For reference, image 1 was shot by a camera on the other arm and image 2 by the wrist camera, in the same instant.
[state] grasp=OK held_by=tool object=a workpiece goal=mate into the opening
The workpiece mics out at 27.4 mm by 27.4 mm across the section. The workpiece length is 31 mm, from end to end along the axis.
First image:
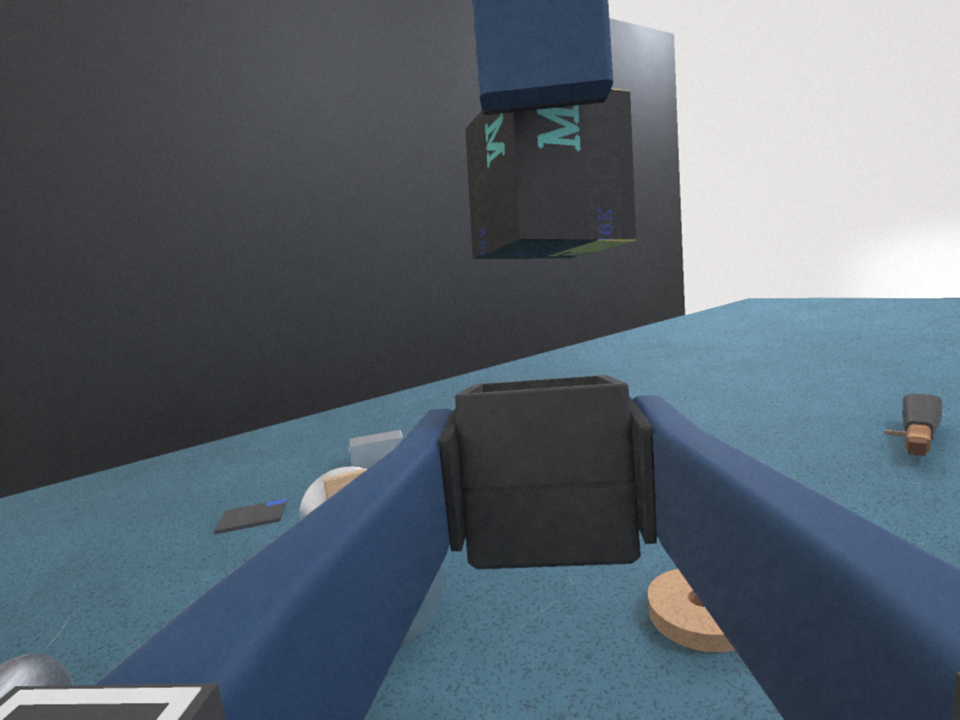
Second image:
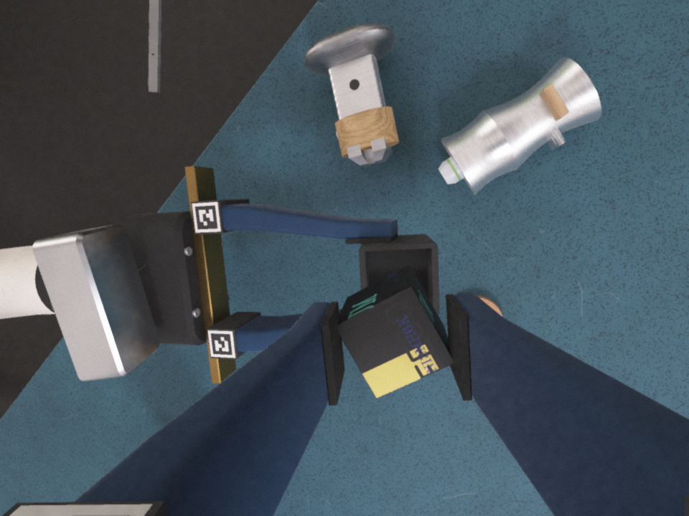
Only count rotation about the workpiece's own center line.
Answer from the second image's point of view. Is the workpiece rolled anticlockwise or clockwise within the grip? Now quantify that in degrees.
Anticlockwise, 24.8°
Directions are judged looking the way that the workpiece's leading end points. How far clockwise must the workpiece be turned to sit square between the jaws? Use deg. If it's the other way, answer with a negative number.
24.8
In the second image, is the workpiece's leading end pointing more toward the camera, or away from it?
Away
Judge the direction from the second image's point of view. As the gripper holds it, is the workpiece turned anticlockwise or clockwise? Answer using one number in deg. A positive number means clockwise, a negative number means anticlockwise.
-24.8
